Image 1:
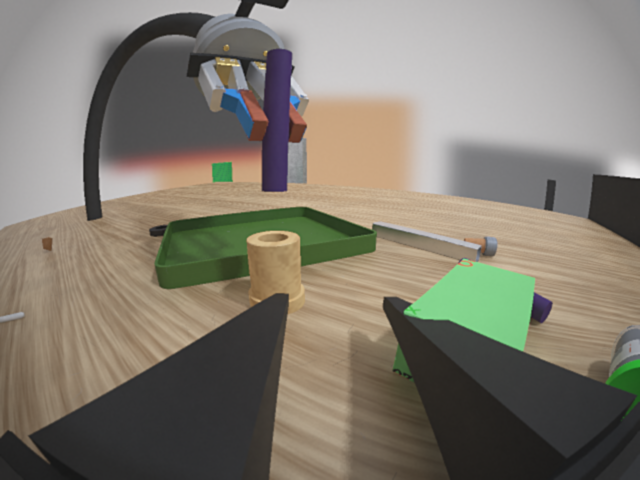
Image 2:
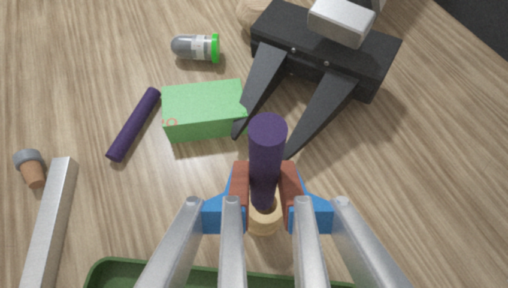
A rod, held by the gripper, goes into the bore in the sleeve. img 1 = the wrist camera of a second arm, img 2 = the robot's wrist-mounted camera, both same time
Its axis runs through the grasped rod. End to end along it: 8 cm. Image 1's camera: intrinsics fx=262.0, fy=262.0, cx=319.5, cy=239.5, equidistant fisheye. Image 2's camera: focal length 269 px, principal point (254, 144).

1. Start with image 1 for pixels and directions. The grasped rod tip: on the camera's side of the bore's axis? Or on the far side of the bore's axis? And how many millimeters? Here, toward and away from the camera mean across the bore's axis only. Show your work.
Image 1: tip at (274, 190), bore at (273, 237)
Image 2: tip at (262, 198), bore at (265, 202)
Let g be the gap along the axis, d the offset away from image 1's camera, and s the offset to the right in image 1
s ≈ 1.8 mm
In image 1 it looks 25.9 mm out along the axis: 0.96 g + 0.28 d = 25.9
In image 2 it looks 1.8 mm out along the axis: 0.3 g - 0.95 d + 0.13 s = 1.8
Solving: g = 25.1 mm, d = 6.3 mm
Answer: Far side, 6.3 mm
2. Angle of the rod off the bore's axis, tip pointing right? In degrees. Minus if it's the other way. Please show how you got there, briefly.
Tip at (274, 190)
50 mm back along its center line: (276, 102)
If it were straight, that would be at (273, 102)
The difference has a component of 3.3 px right
At about 1.83 px/mm, that's 3.3 / 1.83 = 1.8 mm
Its tail end leans asin(1.8 / 50) = 2° that way, so its tip points left
Answer: -2
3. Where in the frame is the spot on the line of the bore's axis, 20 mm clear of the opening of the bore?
(271, 201)
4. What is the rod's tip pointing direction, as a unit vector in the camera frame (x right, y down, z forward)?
[-0.03, 0.96, 0.27]
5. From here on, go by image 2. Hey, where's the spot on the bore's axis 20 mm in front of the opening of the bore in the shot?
(267, 193)
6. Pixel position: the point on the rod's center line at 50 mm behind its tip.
(264, 164)
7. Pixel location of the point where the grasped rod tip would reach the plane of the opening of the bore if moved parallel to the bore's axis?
(259, 209)
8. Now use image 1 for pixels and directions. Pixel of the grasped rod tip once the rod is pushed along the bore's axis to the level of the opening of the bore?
(276, 234)
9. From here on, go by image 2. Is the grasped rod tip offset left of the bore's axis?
Yes
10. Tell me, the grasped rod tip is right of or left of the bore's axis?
Left
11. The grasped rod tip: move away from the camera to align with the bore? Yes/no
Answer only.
Yes
